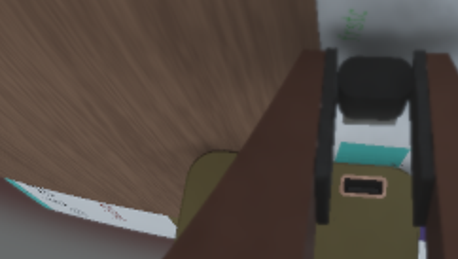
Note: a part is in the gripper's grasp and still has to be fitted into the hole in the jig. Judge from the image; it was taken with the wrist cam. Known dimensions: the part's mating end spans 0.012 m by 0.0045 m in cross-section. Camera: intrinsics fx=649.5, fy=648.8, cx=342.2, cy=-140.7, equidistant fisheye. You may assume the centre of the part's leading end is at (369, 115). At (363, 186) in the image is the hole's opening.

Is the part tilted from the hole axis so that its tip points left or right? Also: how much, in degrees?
Left, 1°
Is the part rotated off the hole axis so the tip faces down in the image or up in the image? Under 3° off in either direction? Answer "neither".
Up
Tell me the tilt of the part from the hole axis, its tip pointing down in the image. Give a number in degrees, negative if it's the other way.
-6
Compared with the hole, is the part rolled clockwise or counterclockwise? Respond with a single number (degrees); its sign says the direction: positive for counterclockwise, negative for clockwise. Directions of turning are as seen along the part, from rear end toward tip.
3
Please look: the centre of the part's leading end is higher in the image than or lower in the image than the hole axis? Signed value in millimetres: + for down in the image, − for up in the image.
0.0
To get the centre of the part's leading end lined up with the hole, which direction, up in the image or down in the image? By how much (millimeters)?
0.0 mm
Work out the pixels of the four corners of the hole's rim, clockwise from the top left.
(344, 177), (383, 180), (382, 195), (342, 192)
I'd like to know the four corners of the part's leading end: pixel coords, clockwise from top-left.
(342, 105), (395, 107), (395, 126), (341, 124)
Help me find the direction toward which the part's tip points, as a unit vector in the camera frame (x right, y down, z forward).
[-0.01, 0.60, 0.80]
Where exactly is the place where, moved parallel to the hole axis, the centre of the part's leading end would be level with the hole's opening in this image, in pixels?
(363, 186)
